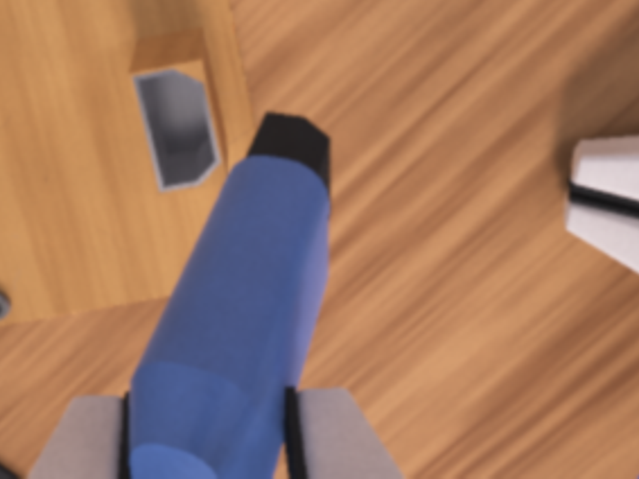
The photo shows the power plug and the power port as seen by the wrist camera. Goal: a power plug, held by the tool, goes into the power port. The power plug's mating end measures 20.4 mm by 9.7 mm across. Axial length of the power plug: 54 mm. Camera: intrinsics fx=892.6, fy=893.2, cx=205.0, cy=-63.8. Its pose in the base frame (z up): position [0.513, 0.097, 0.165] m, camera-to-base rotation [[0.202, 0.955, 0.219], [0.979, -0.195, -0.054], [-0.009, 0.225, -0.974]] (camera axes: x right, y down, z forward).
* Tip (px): [299, 171]
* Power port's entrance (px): [179, 129]
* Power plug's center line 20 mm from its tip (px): [265, 262]
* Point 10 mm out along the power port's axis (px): [176, 155]
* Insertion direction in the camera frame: [0.01, -0.23, 0.97]
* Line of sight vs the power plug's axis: 40 degrees
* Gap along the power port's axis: 20 mm
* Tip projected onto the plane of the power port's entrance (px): [288, 115]
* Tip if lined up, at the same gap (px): [174, 186]

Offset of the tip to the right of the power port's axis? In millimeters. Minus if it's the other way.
19

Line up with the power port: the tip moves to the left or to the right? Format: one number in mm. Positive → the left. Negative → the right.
19

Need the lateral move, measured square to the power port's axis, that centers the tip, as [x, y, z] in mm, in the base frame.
[-1.3, -19.2, 0.0]

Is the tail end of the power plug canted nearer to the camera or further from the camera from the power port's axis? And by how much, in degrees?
10 degrees further

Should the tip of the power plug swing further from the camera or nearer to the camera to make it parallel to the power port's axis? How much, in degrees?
10 degrees further

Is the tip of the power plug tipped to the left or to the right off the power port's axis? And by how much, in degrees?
18 degrees right

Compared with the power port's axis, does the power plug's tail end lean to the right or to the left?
Left

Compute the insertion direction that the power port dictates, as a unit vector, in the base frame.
[0.00, 0.00, -1.00]

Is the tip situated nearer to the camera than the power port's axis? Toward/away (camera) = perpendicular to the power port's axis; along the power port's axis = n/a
Yes

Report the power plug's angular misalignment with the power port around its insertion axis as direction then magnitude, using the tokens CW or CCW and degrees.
CW 10

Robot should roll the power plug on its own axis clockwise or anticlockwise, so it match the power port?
anticlockwise
